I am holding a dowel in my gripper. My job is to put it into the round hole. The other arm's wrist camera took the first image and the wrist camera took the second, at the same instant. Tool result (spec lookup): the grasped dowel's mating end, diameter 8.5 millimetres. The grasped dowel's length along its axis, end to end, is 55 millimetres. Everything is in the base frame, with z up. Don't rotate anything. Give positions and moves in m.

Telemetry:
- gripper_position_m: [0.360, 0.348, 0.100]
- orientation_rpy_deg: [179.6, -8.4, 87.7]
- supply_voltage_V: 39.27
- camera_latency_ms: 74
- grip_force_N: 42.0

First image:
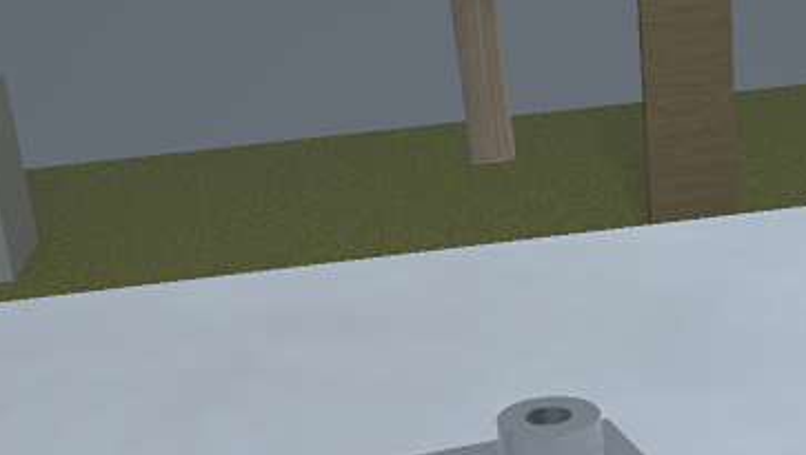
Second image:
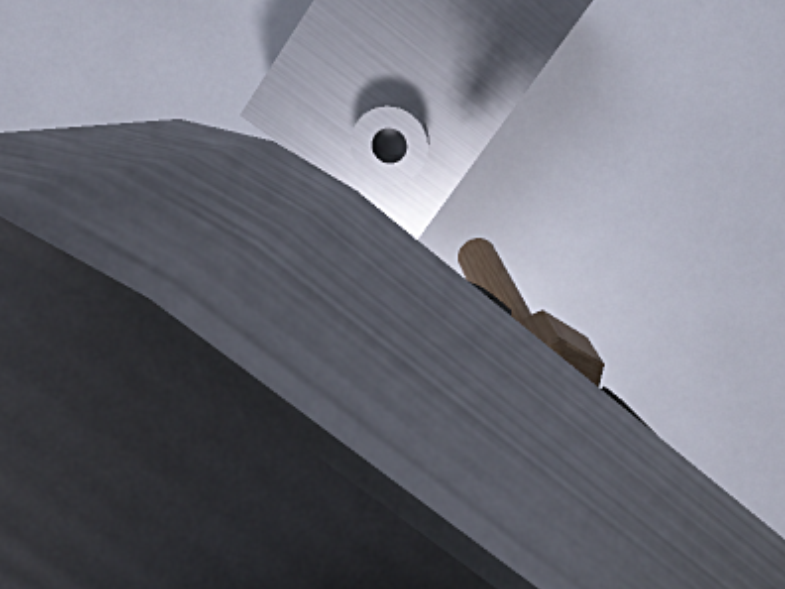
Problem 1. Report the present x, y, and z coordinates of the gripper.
[0.360, 0.348, 0.100]
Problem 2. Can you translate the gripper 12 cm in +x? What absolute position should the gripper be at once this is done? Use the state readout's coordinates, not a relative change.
[0.480, 0.348, 0.100]
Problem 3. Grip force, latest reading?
42.0 N
